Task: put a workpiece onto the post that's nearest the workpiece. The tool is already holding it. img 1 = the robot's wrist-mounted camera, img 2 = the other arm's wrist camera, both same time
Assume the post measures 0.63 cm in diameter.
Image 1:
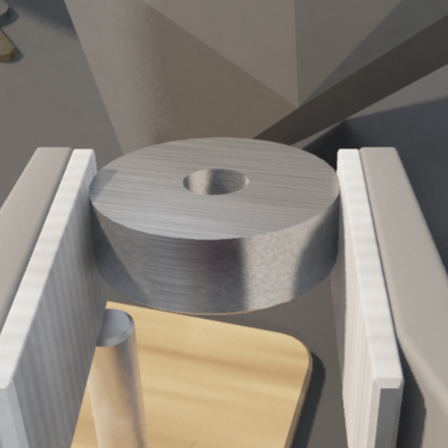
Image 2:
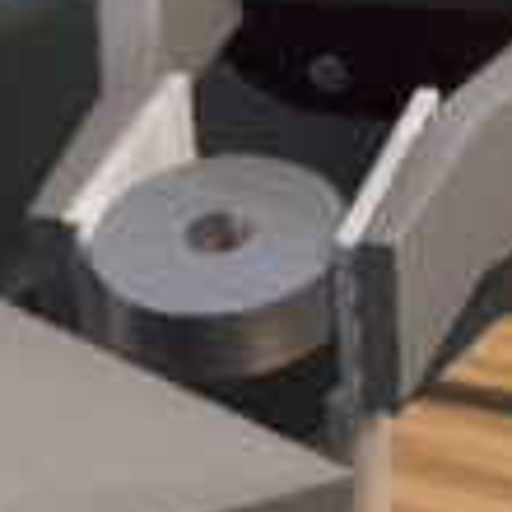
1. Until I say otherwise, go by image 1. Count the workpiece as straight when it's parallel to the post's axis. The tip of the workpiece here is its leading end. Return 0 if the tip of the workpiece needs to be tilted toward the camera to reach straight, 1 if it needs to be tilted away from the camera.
1

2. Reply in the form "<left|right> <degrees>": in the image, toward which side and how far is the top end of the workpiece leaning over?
right 2

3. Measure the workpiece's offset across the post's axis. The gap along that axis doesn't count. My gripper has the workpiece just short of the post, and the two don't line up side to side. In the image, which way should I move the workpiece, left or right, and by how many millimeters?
Left, 13 mm

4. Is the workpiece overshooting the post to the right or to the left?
right

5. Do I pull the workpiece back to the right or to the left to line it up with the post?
left
